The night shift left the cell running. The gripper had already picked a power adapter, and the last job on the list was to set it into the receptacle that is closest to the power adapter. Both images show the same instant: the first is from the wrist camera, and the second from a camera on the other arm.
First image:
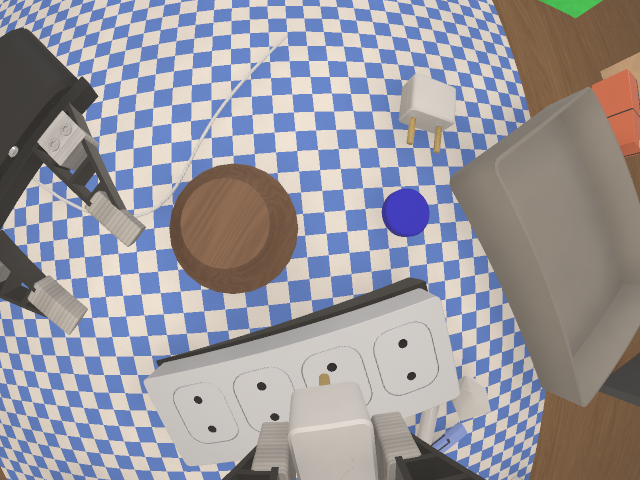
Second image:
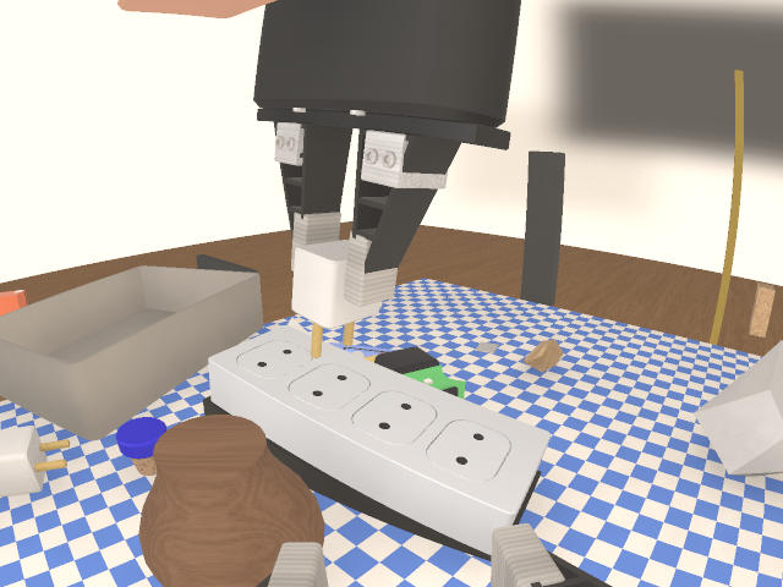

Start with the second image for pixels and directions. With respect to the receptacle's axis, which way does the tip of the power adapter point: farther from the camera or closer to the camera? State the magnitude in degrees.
1° closer

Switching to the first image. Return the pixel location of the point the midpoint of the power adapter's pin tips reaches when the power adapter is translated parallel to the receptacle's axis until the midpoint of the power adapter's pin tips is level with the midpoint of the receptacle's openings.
[324, 374]

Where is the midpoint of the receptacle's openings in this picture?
[337, 383]

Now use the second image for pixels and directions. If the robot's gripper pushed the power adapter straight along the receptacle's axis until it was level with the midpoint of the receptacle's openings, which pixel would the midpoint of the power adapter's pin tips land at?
[328, 394]

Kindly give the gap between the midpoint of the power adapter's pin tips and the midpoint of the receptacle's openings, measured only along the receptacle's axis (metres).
0.0234

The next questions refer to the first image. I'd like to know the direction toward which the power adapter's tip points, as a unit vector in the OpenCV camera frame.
[-0.04, -0.03, 1.00]

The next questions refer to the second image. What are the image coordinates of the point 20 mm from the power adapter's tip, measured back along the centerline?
[335, 307]

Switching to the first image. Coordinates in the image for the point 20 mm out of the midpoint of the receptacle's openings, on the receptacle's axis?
[341, 403]

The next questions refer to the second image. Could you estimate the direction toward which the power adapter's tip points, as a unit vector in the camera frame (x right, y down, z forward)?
[-0.13, 0.93, 0.33]

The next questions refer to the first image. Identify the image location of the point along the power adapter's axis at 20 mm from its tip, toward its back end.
[330, 422]

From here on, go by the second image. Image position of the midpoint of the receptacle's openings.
[330, 385]

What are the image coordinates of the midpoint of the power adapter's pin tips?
[332, 350]

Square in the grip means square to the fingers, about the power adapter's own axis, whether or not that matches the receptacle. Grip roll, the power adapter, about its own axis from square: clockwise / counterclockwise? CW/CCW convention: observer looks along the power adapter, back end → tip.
counterclockwise

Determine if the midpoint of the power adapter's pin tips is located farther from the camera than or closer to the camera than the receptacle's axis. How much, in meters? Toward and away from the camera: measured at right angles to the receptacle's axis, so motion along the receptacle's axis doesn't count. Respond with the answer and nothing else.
0.0081 m closer

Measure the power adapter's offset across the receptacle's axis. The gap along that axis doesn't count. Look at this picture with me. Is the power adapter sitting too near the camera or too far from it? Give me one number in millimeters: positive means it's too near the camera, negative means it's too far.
+8.1 mm

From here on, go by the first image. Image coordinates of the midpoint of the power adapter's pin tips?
[327, 397]

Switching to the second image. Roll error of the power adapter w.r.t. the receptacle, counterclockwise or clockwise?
clockwise

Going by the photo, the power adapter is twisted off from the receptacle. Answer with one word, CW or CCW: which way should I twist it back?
CCW

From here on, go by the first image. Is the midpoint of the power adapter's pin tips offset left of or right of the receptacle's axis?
left

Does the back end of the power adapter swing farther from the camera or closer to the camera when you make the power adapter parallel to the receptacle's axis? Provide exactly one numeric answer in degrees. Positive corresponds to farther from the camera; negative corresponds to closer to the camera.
-1

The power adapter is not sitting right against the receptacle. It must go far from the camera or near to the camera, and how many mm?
Far from the camera, by 6.0 mm.

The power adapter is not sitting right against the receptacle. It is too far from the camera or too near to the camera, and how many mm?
Too near to the camera, by 6.0 mm.
